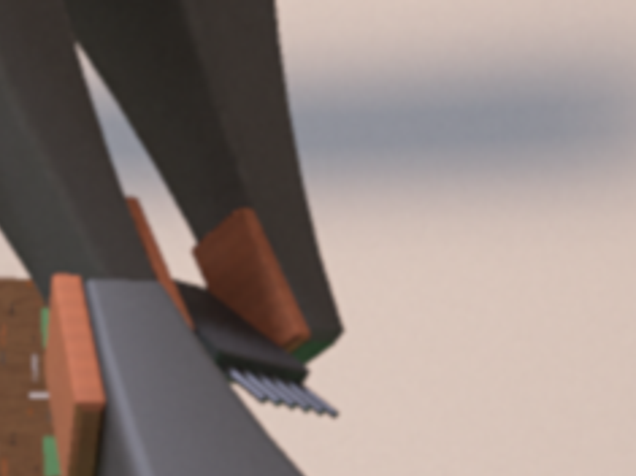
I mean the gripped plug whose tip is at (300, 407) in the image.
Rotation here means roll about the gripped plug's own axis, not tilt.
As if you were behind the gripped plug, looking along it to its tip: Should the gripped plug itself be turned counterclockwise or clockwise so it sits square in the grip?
clockwise
